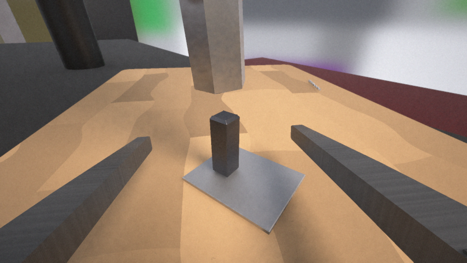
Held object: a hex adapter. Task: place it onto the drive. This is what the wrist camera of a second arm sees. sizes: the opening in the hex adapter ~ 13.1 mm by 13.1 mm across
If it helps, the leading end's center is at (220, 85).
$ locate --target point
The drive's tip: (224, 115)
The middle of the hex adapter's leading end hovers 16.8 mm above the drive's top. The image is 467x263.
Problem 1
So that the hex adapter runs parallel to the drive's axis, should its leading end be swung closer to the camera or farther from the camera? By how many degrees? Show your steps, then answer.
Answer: If it were straight, the hex adapter would be seen about 74° from end-on
It's seen about 73° from end-on
Its upper end leans 74 - 73 = 1° closer to the camera, so its leading end points farther from the camera
So: 1° closer
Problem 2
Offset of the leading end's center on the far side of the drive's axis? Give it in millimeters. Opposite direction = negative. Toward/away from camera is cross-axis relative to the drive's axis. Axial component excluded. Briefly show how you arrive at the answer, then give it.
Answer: Leading end at (220, 85), drive at (224, 115)
Gap along the axis ≈ 16.8 mm
Pushed straight on, it lands at (221, 114)
Its miss has a component of 0.7 px farther from the camera
Scale that way ≈ 0.73 px/mm
Offset = 0.7 / 0.73 = 1.0 mm
So: 1.0
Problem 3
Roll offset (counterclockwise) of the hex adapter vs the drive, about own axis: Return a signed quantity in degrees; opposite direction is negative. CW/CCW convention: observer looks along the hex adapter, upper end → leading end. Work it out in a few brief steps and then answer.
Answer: Across its leading end, its midline runs from (198, 85) to (243, 84)
Matched to the drive, that would run from (204, 82) to (239, 88)
So it's rolled about 28° counterclockwise
So: 28
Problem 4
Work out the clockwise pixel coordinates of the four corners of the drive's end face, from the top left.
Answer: (211, 115), (223, 109), (237, 114), (226, 120)
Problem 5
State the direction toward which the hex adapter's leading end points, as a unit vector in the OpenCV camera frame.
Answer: [0.06, 0.85, 0.52]
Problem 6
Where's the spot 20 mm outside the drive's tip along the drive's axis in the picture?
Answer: (223, 79)
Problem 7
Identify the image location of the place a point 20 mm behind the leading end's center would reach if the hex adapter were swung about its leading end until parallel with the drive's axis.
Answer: (219, 43)
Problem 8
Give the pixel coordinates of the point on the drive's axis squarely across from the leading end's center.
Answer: (224, 85)
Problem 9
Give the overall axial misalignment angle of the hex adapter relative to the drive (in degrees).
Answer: 4
